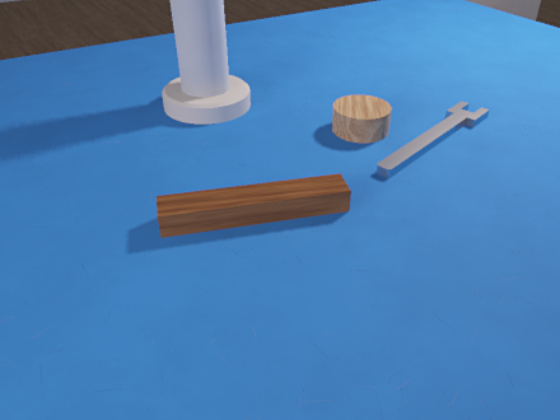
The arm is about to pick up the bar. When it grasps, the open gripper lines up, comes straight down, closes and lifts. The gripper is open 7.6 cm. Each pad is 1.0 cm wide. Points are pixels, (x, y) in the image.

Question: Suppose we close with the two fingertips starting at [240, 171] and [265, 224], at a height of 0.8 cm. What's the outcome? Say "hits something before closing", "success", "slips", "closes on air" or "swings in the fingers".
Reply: success
